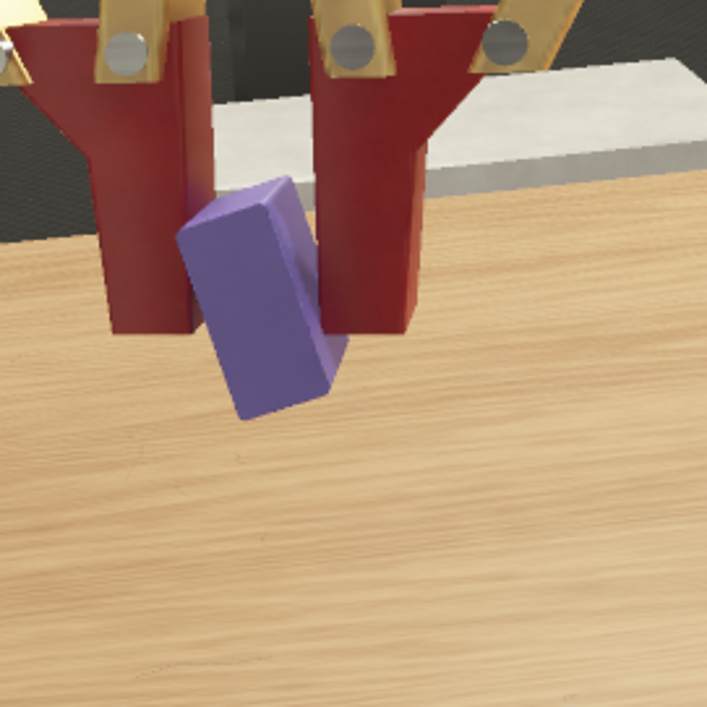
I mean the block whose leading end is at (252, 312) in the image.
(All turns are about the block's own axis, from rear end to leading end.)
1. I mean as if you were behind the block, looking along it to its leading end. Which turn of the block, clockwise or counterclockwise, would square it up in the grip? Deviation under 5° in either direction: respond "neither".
Counterclockwise

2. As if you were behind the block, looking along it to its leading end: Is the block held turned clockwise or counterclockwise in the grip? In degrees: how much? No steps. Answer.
17.4° clockwise

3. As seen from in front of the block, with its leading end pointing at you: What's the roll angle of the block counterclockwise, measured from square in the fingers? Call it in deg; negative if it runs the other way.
+17.4

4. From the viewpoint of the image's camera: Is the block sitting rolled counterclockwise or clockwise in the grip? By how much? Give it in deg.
17.4° counterclockwise
